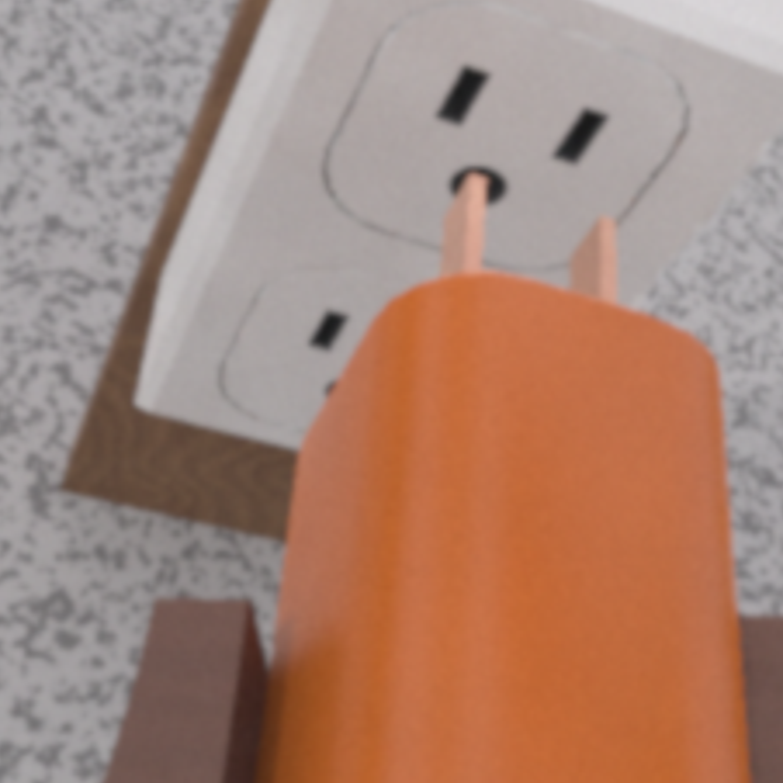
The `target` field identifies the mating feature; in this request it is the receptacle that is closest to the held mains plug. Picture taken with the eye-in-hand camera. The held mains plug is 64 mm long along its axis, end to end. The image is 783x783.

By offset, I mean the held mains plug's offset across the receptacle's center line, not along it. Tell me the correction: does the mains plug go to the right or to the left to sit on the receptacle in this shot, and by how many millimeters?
To the left, 1 millimeter
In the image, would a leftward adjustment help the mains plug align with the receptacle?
Yes
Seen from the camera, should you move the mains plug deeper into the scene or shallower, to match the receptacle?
Deeper
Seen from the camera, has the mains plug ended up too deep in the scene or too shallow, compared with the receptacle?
Too shallow
